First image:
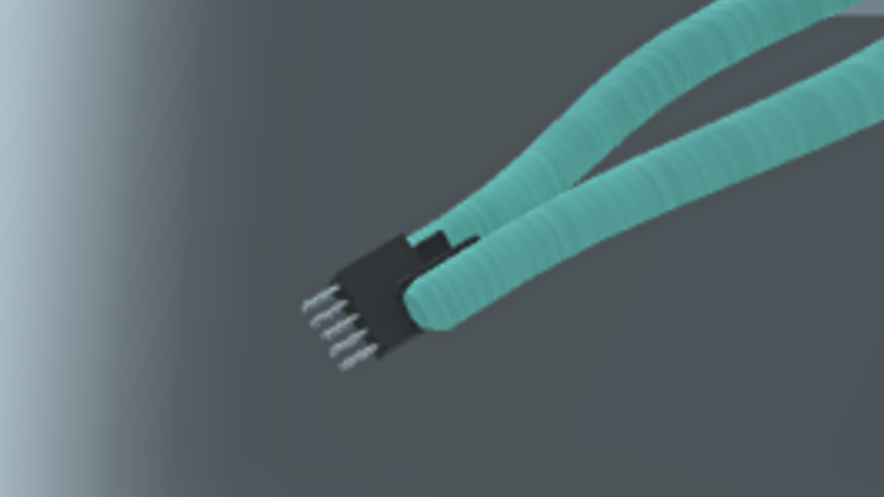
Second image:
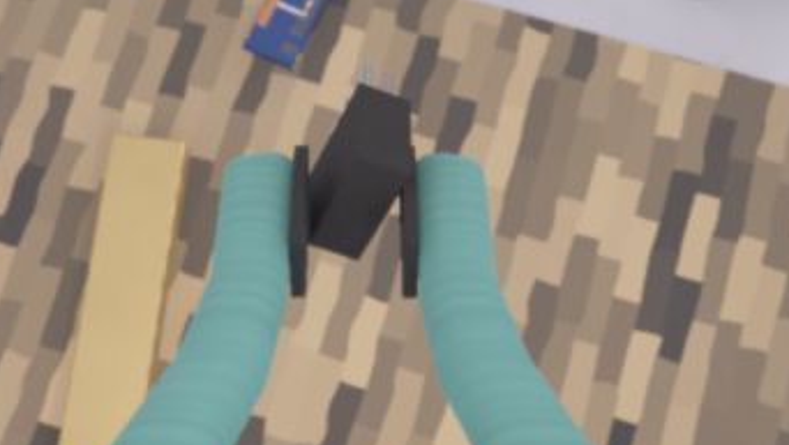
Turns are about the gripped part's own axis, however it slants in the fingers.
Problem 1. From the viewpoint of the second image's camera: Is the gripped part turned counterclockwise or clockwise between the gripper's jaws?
Clockwise
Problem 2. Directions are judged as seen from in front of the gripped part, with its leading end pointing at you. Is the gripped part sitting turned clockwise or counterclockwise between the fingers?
Counterclockwise
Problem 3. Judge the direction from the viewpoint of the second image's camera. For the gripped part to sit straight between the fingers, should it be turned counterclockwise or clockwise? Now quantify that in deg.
Counterclockwise, 23.8 deg
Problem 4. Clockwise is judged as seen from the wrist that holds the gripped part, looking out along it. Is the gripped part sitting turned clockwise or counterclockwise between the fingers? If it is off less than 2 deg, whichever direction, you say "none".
Clockwise
